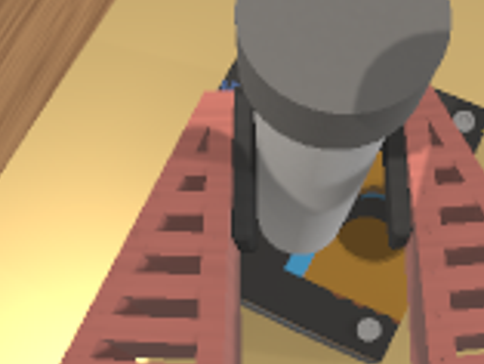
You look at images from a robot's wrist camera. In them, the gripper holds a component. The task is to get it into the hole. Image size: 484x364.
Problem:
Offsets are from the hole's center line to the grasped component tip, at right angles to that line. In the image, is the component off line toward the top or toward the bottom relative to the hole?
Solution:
Toward the bottom
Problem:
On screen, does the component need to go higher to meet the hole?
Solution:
Yes
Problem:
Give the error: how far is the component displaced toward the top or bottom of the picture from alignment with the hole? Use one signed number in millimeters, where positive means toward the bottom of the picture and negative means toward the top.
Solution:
+4.6 mm
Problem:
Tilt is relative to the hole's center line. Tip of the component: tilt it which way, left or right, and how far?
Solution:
4° to the right
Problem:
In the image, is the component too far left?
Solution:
Yes
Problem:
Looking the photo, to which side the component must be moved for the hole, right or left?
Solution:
Right
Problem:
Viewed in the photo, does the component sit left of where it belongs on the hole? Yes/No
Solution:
Yes
